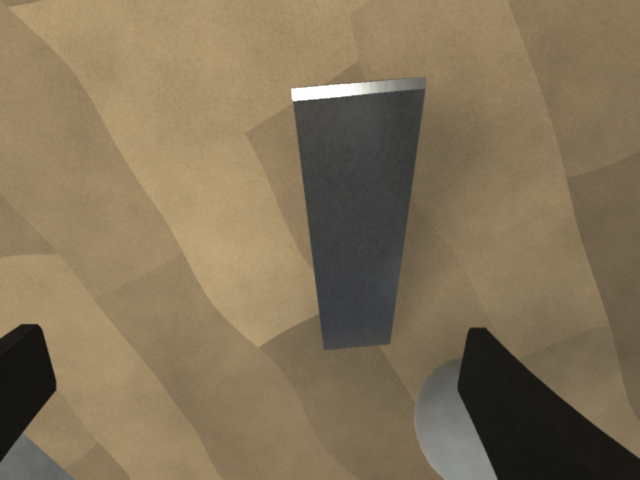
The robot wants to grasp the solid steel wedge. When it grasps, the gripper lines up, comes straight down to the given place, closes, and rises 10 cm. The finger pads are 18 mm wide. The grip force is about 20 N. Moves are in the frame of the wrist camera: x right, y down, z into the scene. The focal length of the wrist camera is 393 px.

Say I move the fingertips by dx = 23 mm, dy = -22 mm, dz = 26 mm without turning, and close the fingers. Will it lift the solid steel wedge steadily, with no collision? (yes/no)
yes
